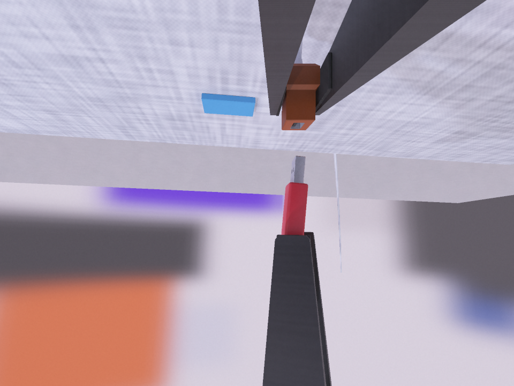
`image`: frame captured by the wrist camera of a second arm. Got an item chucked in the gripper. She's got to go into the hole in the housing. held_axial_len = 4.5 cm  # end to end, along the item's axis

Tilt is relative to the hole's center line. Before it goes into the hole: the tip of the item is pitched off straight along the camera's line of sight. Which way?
Away from the lens

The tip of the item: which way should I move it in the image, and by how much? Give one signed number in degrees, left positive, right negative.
5°

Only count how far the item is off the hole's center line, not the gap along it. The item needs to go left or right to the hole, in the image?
Left

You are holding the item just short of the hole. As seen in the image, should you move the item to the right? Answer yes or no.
No
